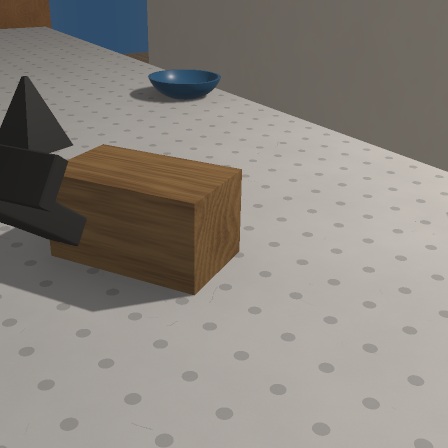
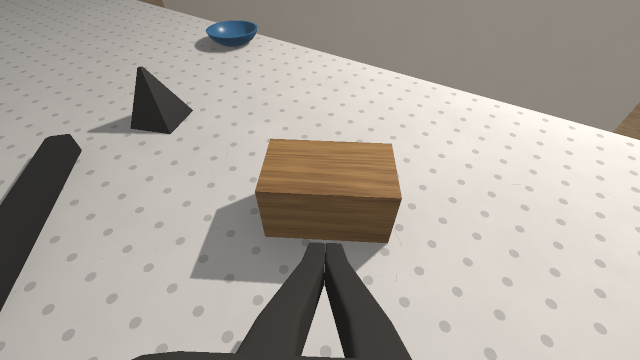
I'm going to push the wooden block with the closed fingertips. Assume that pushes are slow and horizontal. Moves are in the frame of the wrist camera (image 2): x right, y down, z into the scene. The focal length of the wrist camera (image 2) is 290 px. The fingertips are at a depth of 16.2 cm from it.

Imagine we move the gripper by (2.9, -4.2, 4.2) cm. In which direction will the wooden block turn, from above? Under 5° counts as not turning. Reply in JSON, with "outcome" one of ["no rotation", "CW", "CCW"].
{"outcome": "CCW"}

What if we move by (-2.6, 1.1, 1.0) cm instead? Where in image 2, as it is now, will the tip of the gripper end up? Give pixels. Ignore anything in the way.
(280, 269)

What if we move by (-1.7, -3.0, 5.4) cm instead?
(301, 196)

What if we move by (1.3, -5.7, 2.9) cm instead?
(343, 156)

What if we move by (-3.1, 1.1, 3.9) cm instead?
(278, 256)

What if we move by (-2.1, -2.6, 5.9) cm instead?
(295, 200)
